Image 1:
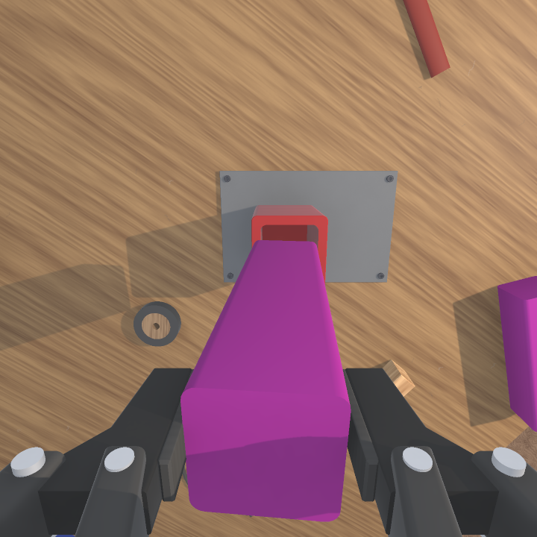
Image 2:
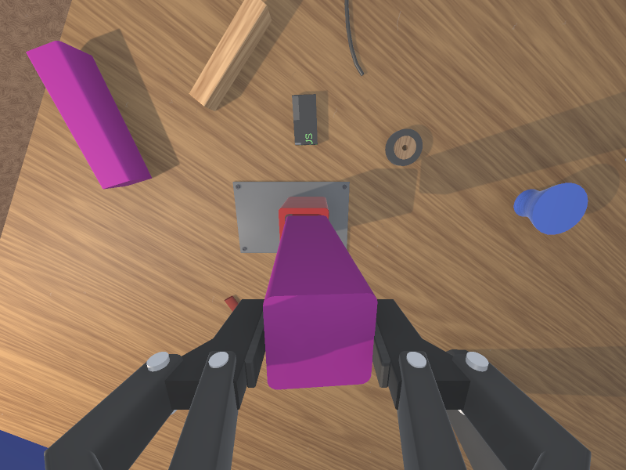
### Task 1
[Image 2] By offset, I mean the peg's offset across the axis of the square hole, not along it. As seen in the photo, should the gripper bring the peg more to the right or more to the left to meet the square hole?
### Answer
It should bring it more to the left.
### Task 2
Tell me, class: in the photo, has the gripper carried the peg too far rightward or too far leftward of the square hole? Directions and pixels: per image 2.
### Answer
It has carried it too far rightward.
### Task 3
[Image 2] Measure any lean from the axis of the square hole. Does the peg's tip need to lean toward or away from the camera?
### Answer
It needs to lean toward the camera.
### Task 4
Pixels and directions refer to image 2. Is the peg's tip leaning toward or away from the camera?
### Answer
It's leaning away from the camera.
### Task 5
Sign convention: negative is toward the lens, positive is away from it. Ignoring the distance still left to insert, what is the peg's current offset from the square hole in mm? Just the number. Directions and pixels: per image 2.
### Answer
-5
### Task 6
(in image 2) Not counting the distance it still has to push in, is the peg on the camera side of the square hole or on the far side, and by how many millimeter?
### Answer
On the camera side, 5 mm.
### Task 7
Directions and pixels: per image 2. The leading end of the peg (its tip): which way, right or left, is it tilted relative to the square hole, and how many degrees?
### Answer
Left, 4°
